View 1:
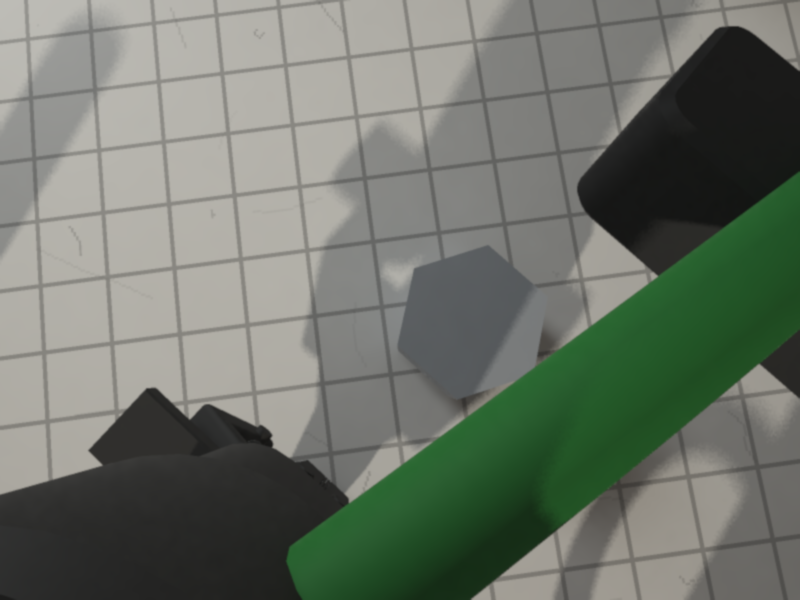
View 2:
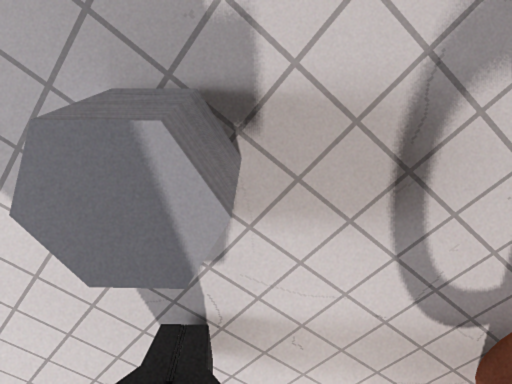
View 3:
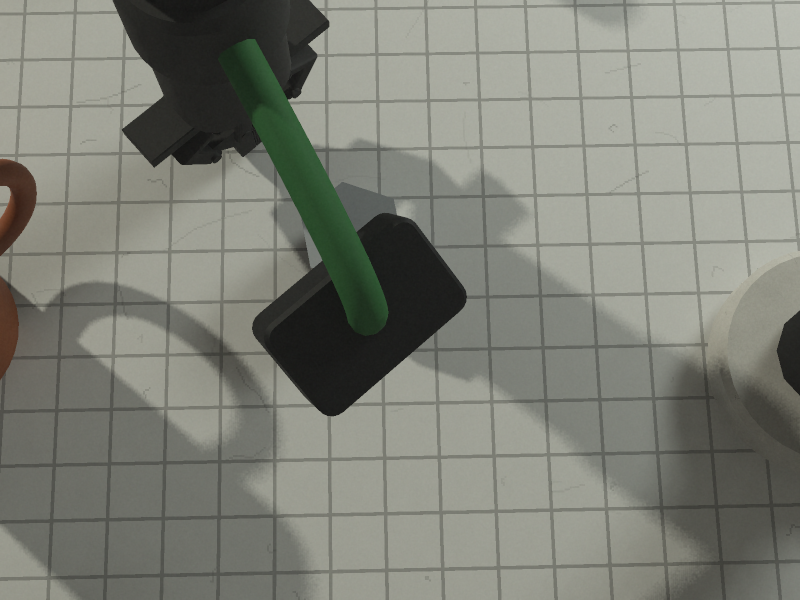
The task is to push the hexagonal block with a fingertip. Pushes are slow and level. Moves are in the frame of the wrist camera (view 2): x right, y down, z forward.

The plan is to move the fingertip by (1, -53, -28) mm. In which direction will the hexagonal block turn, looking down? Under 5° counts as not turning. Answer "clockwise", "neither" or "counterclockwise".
neither
